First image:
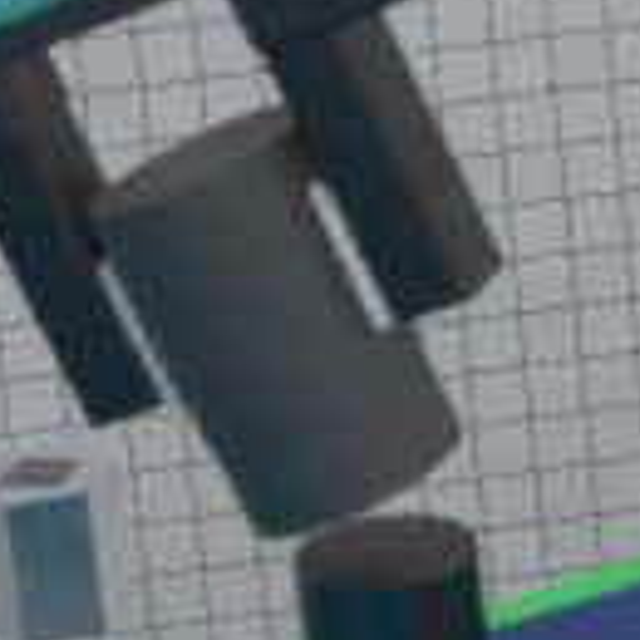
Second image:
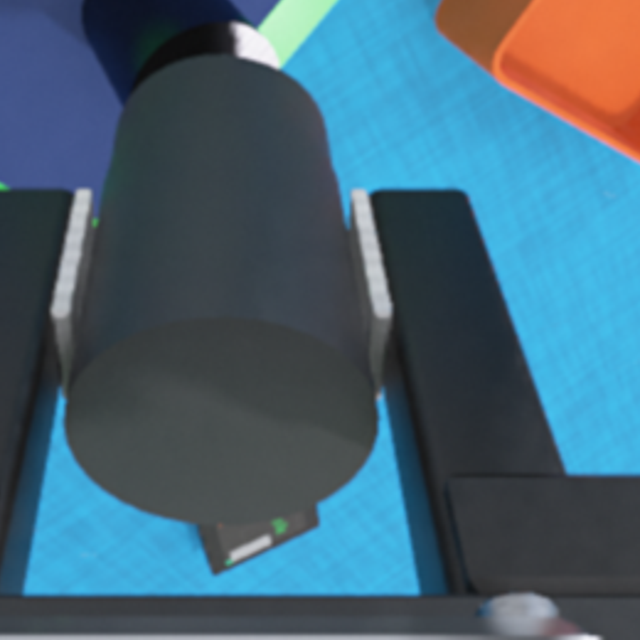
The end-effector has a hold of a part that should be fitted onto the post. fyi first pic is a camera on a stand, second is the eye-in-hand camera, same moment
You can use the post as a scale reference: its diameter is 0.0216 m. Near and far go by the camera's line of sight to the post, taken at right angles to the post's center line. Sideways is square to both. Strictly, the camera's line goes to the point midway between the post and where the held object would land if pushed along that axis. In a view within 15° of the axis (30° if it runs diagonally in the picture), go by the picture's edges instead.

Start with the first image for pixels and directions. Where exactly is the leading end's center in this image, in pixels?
[359, 481]
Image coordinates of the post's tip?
[385, 551]
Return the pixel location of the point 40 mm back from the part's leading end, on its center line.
[205, 175]
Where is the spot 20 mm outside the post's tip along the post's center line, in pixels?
[367, 391]
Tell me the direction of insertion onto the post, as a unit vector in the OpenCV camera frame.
[0.08, 0.94, 0.33]
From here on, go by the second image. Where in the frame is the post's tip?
[206, 94]
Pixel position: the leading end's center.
[221, 144]
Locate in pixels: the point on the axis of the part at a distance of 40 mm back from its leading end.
[221, 409]
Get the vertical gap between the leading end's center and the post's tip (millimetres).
9 mm
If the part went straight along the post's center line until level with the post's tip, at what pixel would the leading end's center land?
[196, 107]
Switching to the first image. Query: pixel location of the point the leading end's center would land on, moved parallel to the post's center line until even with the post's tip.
[367, 556]
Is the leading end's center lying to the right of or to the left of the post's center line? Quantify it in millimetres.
left, 2 mm
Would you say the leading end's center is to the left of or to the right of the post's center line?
left
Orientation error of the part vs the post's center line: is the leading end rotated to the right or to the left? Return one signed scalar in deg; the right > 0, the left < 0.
19.4
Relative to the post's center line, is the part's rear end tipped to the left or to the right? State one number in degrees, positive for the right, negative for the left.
-19.4
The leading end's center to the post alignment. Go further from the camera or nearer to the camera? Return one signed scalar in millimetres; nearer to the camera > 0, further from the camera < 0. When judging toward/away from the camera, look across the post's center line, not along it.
-1
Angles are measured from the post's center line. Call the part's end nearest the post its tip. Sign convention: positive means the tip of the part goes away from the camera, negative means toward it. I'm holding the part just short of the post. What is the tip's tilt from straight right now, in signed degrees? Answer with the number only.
-7.5
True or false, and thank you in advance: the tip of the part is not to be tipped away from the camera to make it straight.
False
